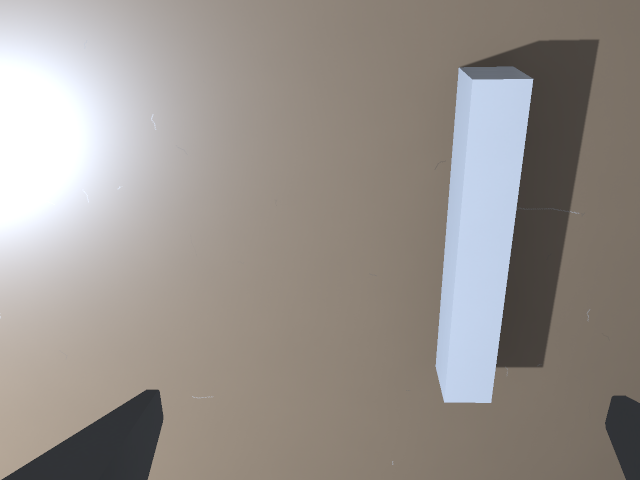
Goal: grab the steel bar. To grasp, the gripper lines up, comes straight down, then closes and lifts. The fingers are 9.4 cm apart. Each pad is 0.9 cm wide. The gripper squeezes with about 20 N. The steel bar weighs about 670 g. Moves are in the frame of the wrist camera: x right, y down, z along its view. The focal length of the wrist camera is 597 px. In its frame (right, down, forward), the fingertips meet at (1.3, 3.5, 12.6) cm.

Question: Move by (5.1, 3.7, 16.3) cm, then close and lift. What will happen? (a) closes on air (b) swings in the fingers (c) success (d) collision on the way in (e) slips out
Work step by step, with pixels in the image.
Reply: Open fingertips: (354, 388) and (550, 390)
Their height above the table: 1.5 cm
Way in: clear.
The fingers overlap it by 1.2 cm from their tips.
Width at the pads: 2.0 cm
Once gripped, the pads press on it head-on.
Weight: about 670 g
Center of mass: (476, 247), 7.3 cm horizontally from the middle of where it's gripped
That's more twist than the pads can resist.
Answer: b

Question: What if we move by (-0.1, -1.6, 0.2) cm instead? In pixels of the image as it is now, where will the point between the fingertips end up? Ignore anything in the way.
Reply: (377, 330)

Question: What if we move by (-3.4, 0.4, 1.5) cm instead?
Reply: (230, 405)
